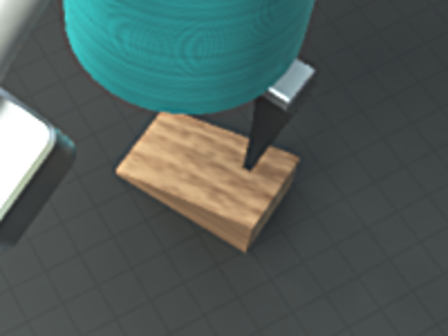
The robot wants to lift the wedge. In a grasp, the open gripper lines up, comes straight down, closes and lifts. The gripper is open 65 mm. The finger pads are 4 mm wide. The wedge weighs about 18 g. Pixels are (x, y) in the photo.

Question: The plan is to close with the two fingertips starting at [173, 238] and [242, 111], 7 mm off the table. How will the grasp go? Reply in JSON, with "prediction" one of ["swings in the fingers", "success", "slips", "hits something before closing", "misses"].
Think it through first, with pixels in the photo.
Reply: Way in: clear.
The fingers overlap it by 8 mm from their tips.
Width at the pads: 36 mm
Once gripped, the pads press on it about 5° from head-on.
Weight: about 18 g
Center of mass: [221, 180], 6 mm horizontally from the middle of where it's gripped
The pads can hold that.
Answer: {"prediction": "success"}
